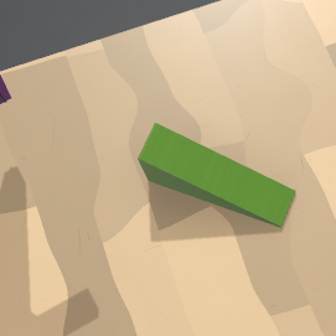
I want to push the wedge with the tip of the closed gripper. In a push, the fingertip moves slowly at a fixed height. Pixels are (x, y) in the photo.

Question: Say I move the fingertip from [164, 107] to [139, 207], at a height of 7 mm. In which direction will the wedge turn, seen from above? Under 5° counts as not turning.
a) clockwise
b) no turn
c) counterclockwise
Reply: c
